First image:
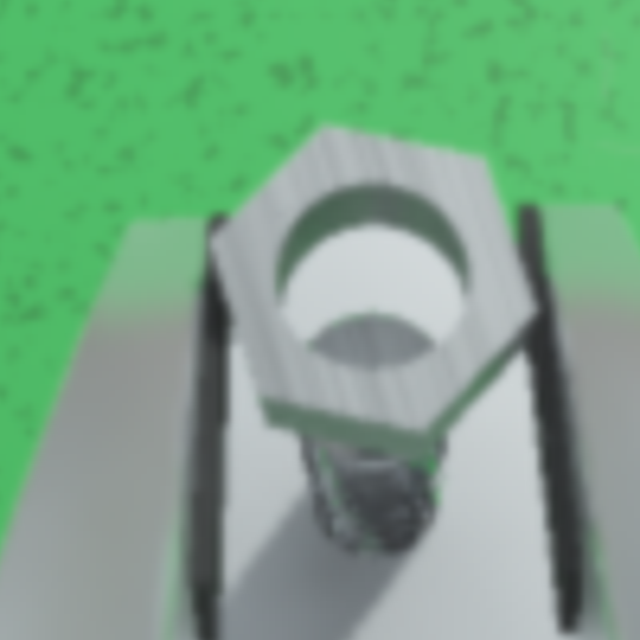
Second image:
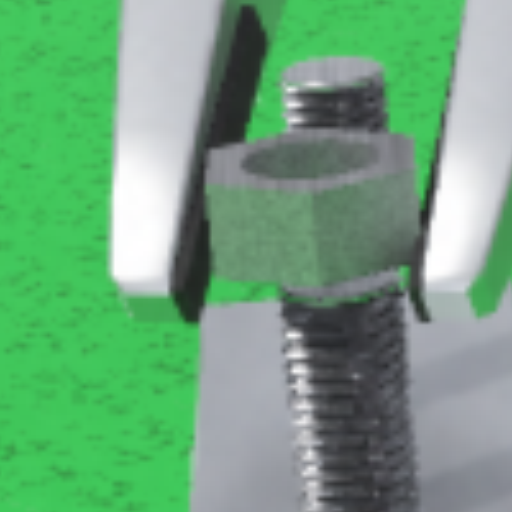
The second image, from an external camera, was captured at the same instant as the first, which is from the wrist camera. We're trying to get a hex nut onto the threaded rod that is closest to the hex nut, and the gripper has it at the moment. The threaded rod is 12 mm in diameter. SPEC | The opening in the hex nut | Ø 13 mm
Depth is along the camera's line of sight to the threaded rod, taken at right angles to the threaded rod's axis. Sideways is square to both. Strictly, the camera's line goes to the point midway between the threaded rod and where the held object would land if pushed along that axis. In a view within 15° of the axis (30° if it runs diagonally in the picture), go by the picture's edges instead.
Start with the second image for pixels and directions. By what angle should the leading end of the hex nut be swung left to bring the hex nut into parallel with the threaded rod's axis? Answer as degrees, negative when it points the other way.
0

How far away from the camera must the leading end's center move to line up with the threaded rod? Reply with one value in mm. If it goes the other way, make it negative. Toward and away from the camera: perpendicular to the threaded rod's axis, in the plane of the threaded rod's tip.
3.9

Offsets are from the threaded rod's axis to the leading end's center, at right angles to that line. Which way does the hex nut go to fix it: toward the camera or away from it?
Away from the camera, 3.9 mm.

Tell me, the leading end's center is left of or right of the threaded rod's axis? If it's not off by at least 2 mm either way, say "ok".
ok

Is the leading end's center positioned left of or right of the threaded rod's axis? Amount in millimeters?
1.6 mm left
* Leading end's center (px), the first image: (374, 315)
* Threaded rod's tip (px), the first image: (371, 387)
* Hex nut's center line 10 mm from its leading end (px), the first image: (372, 275)
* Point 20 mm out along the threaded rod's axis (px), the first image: (367, 315)
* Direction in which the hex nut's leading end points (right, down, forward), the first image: [0.01, 0.29, 0.96]
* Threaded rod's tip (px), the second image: (338, 278)
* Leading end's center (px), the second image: (319, 253)
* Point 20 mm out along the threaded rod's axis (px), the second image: (323, 95)
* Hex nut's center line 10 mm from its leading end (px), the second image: (311, 161)
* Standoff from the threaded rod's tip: 4.3 mm
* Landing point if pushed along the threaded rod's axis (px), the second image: (323, 292)
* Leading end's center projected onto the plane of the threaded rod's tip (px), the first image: (374, 330)

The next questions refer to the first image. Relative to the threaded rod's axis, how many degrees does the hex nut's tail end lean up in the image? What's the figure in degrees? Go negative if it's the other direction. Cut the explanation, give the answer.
0
